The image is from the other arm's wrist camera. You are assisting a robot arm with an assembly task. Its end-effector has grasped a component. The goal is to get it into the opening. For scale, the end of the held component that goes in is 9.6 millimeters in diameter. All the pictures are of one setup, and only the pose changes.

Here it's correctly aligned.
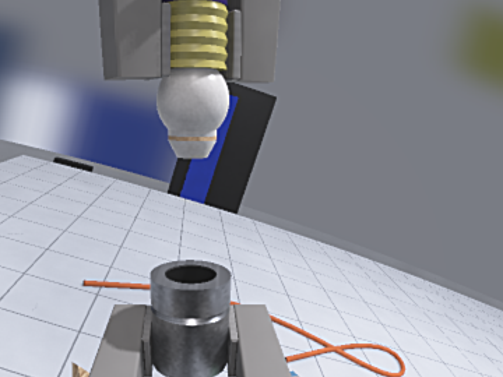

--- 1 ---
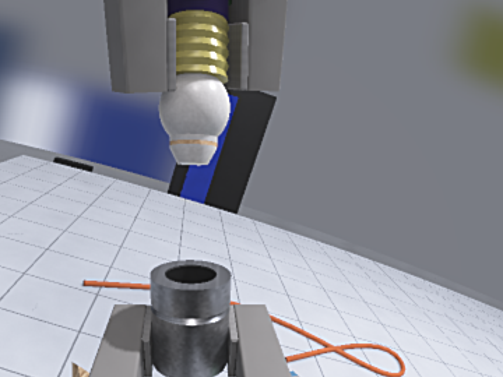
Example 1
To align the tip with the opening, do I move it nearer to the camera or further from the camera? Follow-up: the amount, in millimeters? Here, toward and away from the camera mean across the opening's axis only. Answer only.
0 mm
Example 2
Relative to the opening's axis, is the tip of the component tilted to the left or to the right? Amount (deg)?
Left, 1°
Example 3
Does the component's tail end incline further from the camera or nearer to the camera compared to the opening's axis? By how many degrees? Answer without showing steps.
Further, 12°
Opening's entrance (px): (190, 273)
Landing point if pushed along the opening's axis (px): (191, 274)

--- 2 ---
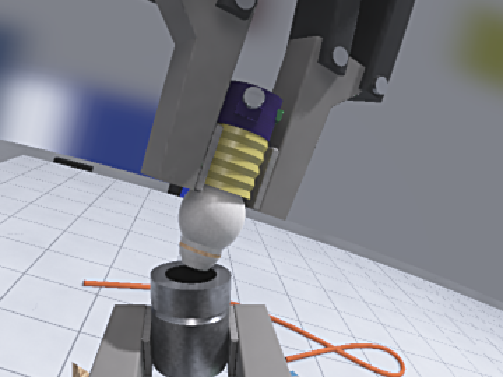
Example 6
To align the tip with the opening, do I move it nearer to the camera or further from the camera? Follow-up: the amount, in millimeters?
Nearer, 2 mm
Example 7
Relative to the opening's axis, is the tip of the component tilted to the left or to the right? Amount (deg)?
Left, 18°
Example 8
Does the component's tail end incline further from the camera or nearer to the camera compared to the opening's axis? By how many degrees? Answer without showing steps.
Further, 9°
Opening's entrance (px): (190, 273)
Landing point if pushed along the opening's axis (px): (194, 270)

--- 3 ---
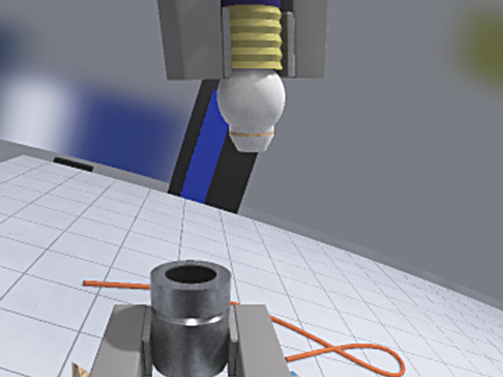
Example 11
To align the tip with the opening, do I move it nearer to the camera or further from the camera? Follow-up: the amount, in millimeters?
Nearer, 8 mm
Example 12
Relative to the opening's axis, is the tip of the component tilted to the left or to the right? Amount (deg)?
Right, 3°
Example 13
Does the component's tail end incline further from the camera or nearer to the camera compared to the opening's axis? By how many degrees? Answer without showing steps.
Nearer, 5°
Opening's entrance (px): (190, 273)
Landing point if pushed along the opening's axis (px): (246, 263)

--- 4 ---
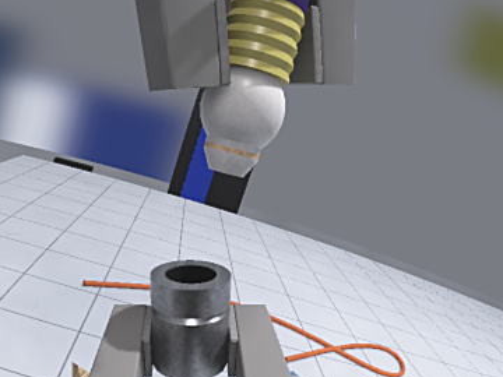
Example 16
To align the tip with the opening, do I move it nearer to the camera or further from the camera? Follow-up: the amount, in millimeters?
Further, 14 mm
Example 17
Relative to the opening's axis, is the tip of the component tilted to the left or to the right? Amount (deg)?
Left, 13°
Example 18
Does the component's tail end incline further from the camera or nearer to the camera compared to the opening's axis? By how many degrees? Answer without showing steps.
Further, 6°
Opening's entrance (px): (190, 273)
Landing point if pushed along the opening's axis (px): (221, 301)

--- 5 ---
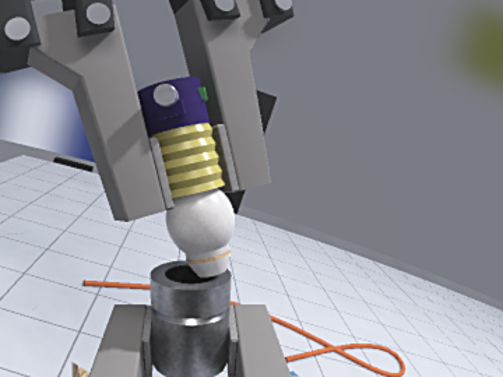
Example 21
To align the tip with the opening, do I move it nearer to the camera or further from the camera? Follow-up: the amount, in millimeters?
Further, 1 mm
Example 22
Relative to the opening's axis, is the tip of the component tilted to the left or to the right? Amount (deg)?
Right, 14°
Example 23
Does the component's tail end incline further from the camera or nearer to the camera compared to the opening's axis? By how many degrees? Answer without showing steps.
Further, 7°
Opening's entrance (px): (190, 273)
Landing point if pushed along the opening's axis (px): (212, 276)
